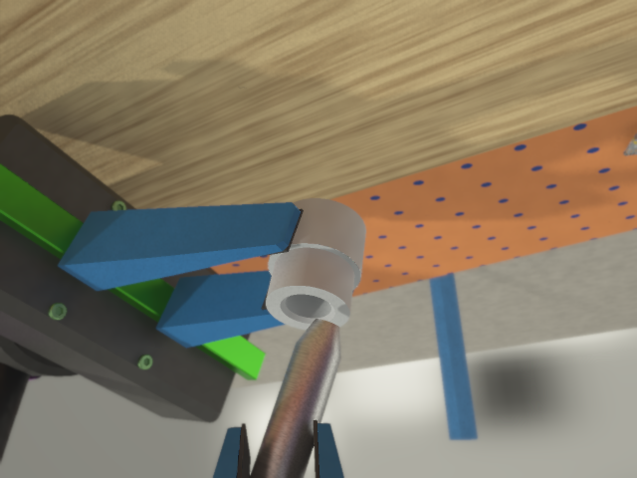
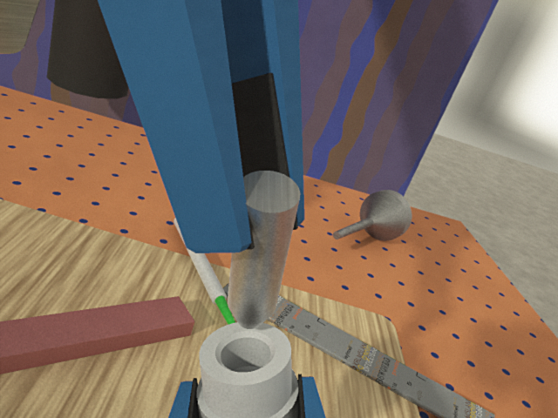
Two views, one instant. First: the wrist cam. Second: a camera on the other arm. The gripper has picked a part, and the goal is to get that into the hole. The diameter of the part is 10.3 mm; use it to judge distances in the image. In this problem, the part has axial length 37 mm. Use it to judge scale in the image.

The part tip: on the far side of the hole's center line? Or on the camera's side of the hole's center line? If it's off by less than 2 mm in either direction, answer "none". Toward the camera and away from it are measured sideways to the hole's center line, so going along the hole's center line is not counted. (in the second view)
Far side

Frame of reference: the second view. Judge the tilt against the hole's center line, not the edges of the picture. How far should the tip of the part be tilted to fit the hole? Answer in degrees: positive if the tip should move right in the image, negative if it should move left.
+7°

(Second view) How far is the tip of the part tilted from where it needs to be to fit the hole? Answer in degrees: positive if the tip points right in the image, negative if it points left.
-7°

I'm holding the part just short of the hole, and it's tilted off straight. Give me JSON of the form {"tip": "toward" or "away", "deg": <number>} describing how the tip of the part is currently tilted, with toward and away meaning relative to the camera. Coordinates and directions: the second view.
{"tip": "away", "deg": 20}

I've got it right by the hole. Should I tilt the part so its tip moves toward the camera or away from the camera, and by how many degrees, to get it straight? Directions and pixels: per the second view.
Tip toward the camera, 20°

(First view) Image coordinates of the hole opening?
(307, 309)

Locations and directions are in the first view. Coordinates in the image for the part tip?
(327, 323)

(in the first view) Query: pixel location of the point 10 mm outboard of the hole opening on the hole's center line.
(300, 349)

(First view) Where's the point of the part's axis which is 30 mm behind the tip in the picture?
(280, 466)

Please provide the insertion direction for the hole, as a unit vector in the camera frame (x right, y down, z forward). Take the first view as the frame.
[0.14, -0.78, 0.61]

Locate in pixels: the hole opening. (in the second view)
(245, 350)

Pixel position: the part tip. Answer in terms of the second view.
(249, 317)

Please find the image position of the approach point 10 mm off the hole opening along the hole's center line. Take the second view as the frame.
(242, 311)

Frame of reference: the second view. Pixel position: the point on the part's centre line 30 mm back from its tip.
(264, 221)

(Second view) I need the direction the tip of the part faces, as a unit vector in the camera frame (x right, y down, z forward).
[-0.13, 0.71, 0.69]

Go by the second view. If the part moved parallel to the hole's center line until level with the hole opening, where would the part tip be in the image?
(250, 333)

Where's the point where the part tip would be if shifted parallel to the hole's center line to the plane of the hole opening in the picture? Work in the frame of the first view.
(329, 307)

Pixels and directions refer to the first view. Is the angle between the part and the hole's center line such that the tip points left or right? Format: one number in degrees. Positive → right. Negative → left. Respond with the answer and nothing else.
9

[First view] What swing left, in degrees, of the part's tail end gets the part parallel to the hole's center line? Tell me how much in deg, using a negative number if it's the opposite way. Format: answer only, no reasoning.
-9
